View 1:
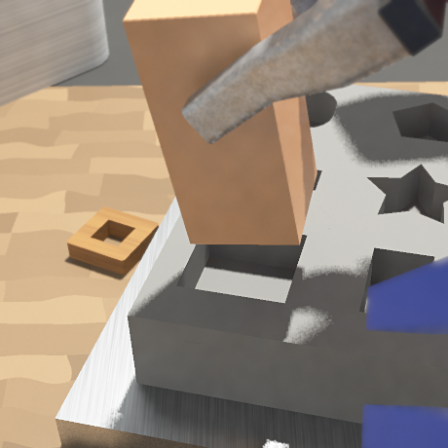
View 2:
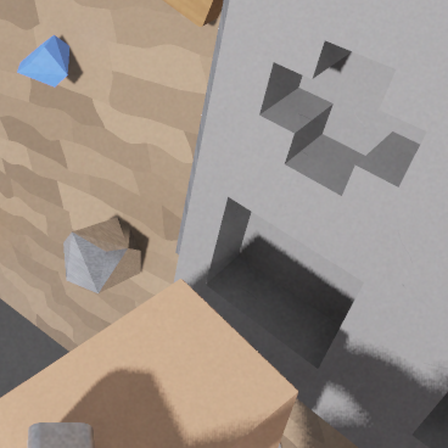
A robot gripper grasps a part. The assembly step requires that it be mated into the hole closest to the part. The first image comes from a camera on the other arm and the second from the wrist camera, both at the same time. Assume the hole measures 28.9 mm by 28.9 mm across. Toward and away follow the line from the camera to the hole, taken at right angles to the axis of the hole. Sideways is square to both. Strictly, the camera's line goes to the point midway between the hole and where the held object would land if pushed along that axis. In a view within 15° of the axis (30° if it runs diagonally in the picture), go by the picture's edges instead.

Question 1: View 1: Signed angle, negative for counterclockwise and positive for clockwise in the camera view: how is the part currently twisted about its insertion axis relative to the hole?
-2°
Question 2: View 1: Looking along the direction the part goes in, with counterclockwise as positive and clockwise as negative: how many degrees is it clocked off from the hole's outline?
2°
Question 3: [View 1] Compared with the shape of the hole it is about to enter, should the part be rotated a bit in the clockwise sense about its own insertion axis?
Yes
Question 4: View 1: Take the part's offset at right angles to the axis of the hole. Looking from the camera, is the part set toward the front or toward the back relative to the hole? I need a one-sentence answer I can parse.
It is set toward the front.
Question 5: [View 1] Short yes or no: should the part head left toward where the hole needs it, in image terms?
Yes
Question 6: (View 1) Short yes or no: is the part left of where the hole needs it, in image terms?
No
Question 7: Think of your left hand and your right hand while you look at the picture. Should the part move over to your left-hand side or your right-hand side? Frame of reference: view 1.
It should move over to the left-hand side.
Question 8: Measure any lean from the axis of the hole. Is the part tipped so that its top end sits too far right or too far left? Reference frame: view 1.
left
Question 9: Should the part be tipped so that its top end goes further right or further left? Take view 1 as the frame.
right
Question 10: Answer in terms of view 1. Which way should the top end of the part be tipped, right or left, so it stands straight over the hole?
It should be tipped right.
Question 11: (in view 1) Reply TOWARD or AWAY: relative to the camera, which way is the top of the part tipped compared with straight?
TOWARD
